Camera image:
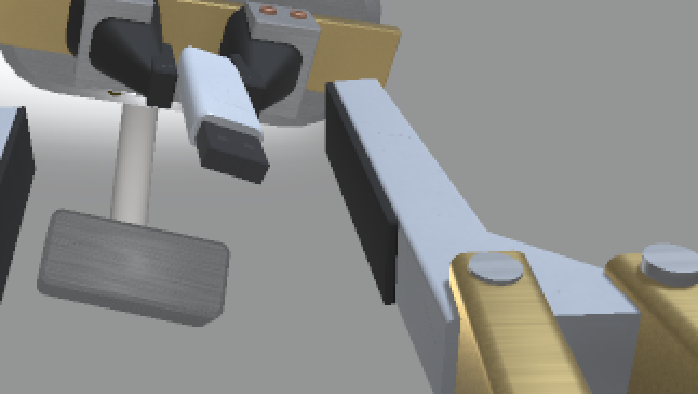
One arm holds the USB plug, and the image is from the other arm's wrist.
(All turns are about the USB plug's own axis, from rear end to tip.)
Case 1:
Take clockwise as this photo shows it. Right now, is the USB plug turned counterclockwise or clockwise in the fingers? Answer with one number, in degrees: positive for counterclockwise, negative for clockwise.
-9.7
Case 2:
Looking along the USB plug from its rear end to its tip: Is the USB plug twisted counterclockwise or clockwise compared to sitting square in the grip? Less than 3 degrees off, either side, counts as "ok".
counterclockwise
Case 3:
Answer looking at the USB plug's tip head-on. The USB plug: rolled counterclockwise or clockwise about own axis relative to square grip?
clockwise
